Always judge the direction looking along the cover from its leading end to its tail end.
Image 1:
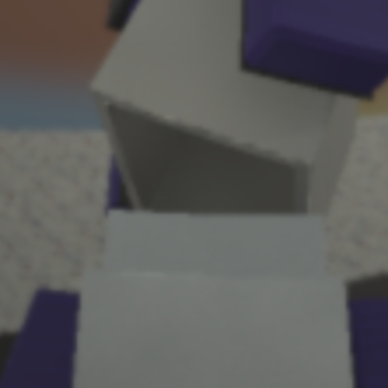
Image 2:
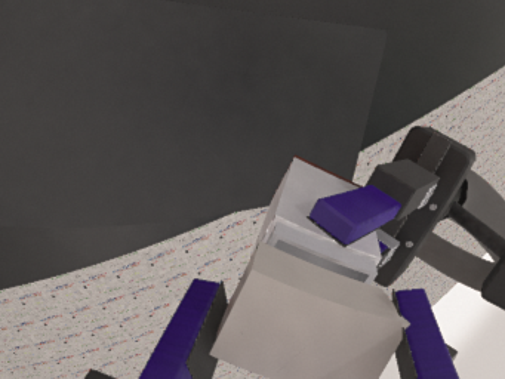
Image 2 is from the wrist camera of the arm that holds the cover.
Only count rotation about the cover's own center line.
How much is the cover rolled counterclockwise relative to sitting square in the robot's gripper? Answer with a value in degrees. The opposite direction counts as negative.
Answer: 25

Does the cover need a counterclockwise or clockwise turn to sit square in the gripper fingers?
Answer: Clockwise
